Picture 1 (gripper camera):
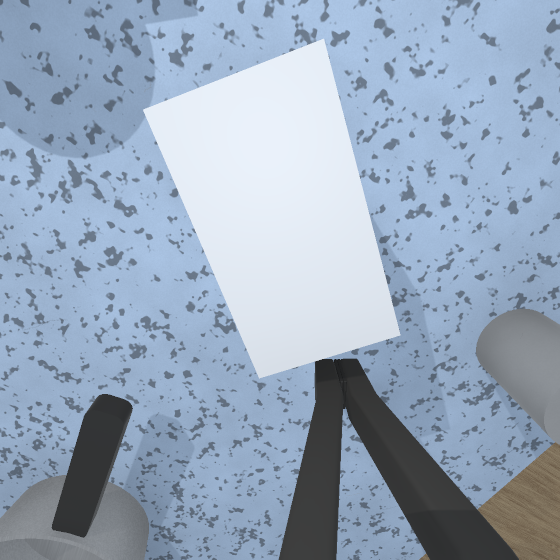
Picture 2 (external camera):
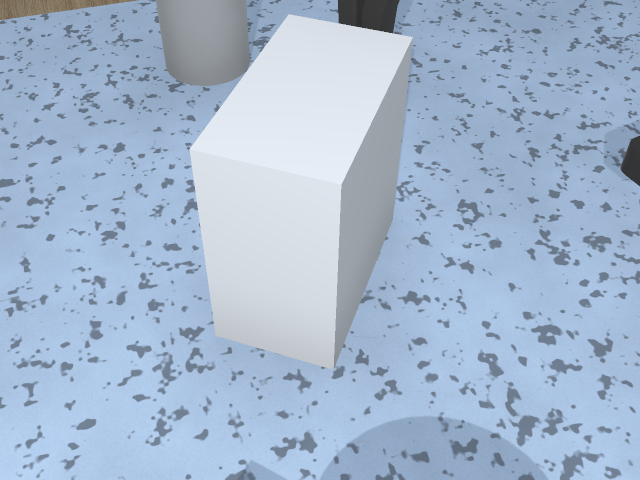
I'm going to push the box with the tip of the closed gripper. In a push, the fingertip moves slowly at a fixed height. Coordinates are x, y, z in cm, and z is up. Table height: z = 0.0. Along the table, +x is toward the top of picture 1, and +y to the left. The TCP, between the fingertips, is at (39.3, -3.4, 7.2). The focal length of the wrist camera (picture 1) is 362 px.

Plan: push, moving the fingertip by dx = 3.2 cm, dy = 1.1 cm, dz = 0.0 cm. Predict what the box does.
It slides along with almost no turn.

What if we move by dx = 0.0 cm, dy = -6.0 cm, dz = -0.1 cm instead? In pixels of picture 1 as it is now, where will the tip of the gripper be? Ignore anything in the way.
(467, 368)

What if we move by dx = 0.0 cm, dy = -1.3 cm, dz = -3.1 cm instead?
(350, 336)

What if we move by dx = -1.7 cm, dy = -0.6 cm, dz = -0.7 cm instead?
(343, 392)

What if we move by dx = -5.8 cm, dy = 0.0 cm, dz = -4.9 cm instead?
(318, 404)

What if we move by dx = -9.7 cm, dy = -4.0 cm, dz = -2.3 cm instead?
(387, 486)

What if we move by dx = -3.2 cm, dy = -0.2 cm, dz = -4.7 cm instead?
(323, 372)

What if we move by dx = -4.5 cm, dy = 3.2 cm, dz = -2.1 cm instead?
(267, 420)
